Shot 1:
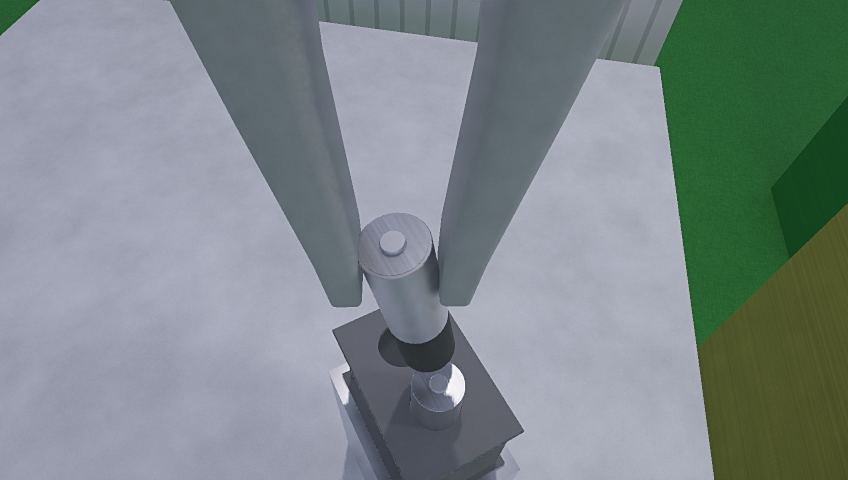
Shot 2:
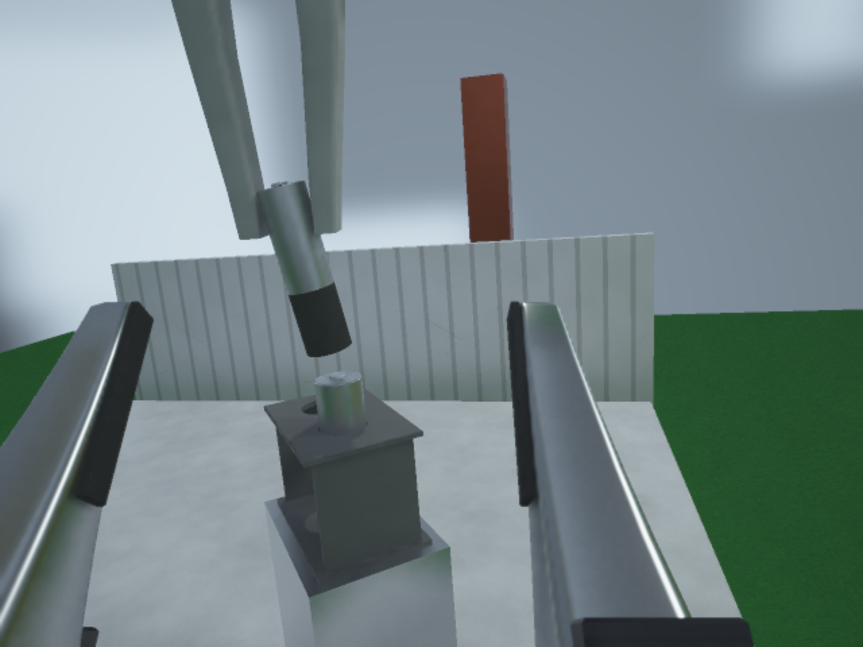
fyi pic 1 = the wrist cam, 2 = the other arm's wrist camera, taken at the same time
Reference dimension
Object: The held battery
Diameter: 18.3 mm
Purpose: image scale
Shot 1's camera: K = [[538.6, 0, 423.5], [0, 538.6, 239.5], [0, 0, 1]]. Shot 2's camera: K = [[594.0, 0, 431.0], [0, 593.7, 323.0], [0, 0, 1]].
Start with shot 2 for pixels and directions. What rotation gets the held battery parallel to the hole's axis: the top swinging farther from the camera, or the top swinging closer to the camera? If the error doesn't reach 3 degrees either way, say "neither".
neither

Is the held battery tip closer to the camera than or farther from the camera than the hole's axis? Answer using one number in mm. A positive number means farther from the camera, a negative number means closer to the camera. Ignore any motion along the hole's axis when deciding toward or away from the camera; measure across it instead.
-15.7

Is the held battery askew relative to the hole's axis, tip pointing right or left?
right

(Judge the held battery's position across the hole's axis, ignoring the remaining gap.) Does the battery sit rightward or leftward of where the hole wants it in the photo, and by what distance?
Rightward, 5.3 mm
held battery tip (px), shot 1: x=427, y=346
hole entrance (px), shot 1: x=402, y=344
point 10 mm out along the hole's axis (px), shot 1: x=402, y=332
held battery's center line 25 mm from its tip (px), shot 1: x=417, y=315
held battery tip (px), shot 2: x=329, y=349
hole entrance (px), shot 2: x=323, y=406
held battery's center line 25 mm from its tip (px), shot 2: x=311, y=289
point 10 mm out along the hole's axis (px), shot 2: x=320, y=384
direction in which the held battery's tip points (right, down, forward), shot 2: [0.24, 0.94, 0.27]
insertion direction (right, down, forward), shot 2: [0.07, 0.97, 0.21]
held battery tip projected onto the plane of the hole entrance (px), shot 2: x=337, y=417
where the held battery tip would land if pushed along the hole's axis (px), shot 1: x=424, y=378

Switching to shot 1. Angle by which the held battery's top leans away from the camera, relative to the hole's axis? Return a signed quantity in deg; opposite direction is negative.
-4

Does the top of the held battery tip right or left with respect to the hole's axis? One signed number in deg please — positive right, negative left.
-9
